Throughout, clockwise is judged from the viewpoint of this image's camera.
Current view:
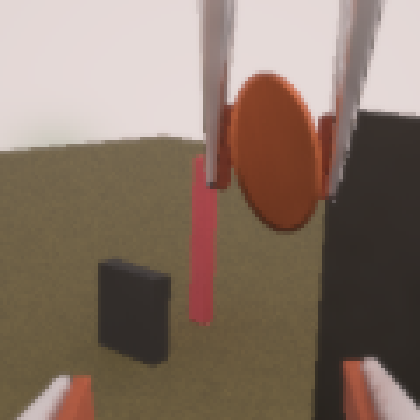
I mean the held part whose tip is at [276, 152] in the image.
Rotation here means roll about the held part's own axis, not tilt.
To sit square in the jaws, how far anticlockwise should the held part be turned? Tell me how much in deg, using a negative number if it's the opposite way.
-16

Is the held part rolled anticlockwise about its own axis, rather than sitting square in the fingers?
Yes
